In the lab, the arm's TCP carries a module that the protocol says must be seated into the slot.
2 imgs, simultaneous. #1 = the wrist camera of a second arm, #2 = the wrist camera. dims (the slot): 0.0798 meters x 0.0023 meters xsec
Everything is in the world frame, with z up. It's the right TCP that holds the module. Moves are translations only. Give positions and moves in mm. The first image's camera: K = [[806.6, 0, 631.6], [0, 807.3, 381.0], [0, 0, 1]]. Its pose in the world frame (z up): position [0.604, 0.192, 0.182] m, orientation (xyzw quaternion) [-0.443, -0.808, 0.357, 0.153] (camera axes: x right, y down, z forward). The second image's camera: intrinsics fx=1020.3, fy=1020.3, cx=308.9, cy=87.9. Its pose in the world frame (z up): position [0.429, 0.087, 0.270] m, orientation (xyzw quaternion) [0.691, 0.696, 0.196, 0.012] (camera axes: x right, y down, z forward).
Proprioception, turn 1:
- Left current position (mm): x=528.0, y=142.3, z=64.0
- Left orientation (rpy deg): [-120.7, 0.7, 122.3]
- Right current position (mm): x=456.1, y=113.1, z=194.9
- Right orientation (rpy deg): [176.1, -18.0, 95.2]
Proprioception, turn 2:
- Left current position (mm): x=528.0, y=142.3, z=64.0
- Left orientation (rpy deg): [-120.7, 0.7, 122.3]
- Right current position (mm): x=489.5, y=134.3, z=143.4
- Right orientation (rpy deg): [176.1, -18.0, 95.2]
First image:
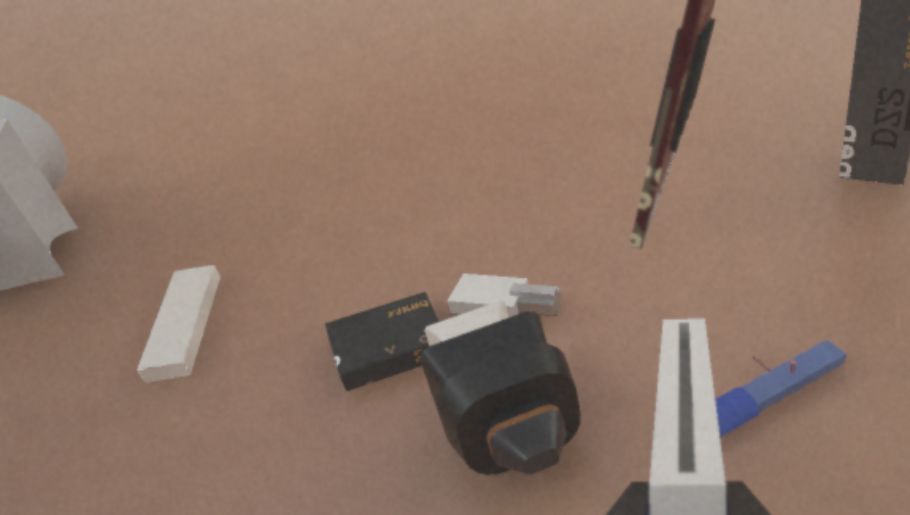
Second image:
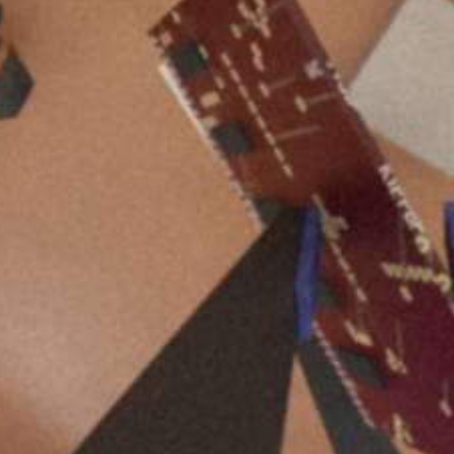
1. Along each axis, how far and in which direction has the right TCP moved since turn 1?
x=33.4, y=21.2, z=-51.5

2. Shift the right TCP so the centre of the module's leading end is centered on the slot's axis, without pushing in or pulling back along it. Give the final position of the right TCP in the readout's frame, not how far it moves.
x=490.7, y=139.1, z=145.1
